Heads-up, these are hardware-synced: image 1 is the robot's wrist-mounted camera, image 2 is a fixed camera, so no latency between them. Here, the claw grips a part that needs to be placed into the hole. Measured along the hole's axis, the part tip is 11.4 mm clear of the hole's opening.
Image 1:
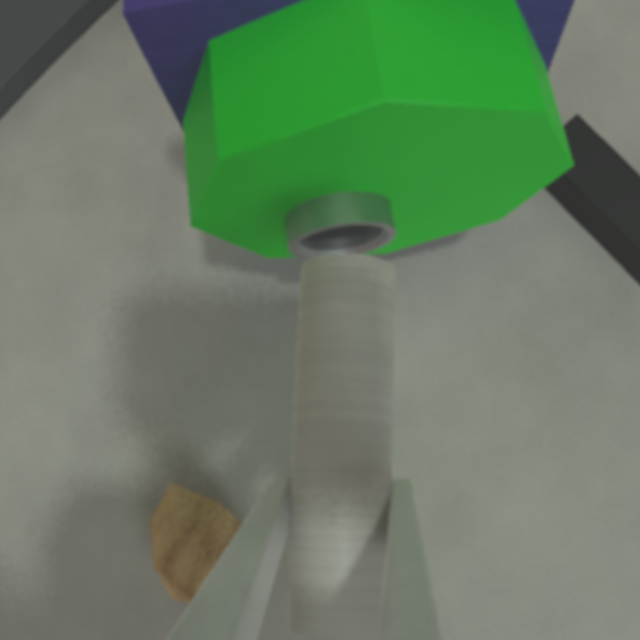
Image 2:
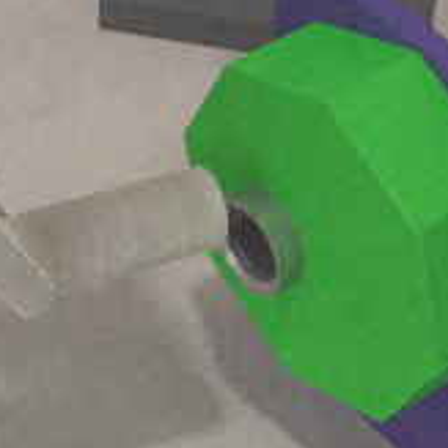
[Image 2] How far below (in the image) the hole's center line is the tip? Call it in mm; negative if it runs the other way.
-10.6
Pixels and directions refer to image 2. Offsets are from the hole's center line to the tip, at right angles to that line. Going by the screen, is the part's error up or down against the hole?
The error is up on the screen.
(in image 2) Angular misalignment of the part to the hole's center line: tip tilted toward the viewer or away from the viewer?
toward
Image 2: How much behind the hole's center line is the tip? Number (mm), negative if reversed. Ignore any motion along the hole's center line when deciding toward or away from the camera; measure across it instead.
-15.7
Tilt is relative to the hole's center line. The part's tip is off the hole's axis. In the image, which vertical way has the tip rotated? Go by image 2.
Down
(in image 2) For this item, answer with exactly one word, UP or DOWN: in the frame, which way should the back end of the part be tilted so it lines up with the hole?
DOWN
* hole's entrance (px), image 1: (342, 242)
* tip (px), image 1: (348, 269)
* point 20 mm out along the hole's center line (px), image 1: (358, 338)
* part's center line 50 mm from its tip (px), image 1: (340, 562)
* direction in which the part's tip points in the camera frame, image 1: [0.00, -0.92, 0.39]
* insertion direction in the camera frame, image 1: [-0.20, -0.93, 0.31]
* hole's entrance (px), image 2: (245, 248)
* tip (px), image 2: (208, 207)
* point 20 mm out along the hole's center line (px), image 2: (167, 290)
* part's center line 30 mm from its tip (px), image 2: (65, 246)
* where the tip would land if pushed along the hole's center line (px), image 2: (253, 183)
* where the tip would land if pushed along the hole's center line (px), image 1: (338, 209)
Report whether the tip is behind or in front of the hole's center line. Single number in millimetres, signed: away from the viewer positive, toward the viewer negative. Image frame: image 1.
-18.9
